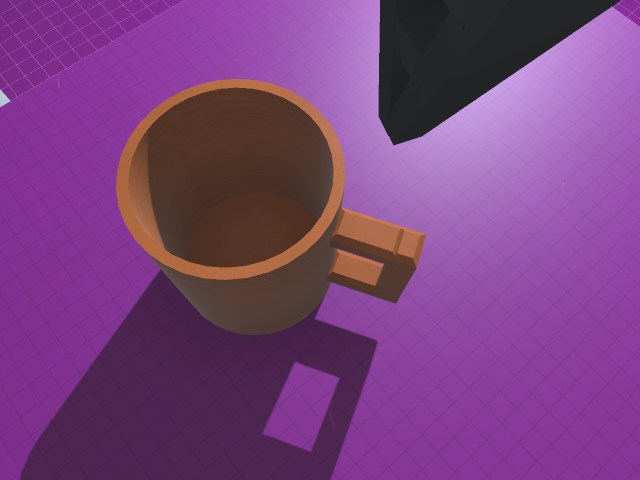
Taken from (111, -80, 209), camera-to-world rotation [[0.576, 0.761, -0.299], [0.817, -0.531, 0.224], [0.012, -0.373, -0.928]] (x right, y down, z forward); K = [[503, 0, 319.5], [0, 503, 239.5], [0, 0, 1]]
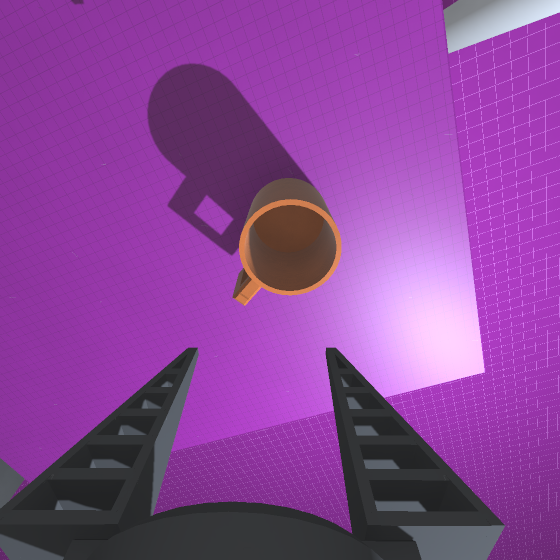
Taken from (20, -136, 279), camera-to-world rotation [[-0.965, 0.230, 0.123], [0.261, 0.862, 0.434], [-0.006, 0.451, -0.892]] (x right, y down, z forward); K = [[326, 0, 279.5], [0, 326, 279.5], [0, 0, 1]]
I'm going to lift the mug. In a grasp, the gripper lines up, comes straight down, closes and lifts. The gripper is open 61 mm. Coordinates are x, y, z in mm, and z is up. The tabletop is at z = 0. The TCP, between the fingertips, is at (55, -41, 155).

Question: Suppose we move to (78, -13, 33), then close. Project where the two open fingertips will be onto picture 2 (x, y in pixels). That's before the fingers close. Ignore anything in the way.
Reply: (217, 290) and (289, 290)

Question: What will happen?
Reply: It slips out as the fingers close.

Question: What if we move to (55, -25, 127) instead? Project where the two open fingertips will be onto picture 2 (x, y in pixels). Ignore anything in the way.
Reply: (219, 341) and (325, 341)

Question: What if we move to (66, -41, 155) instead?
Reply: (176, 355) and (302, 355)
